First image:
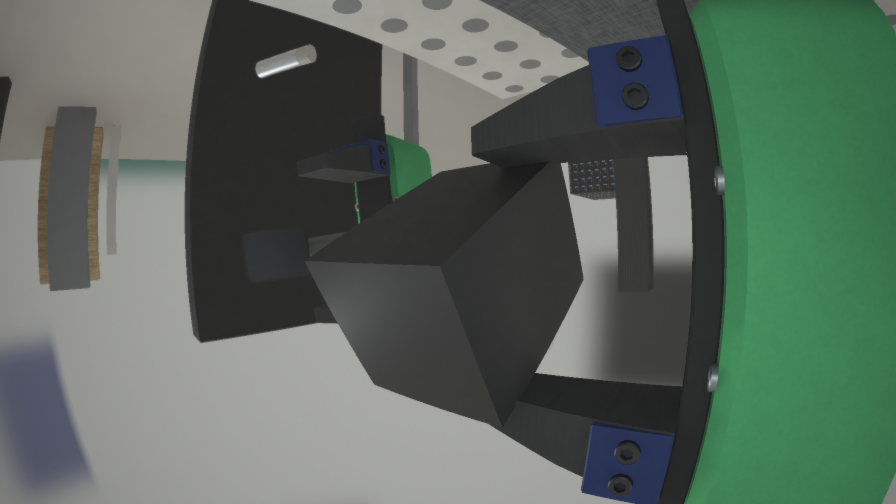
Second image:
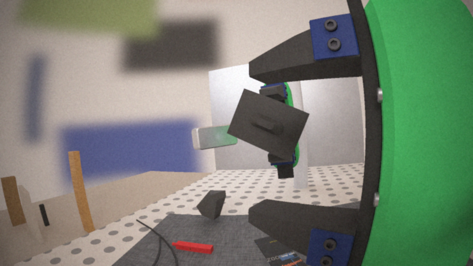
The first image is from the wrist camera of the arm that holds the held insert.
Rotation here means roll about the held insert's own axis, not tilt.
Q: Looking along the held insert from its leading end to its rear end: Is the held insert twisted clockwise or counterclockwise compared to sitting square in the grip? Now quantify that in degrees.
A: clockwise, 30 deg
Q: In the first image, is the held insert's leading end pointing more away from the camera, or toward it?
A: away
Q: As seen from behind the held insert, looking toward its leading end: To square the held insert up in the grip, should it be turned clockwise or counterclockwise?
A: clockwise
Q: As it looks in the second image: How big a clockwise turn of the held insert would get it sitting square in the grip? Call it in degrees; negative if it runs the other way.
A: -30
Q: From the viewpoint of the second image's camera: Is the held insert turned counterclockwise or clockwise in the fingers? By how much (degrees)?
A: clockwise, 30 deg
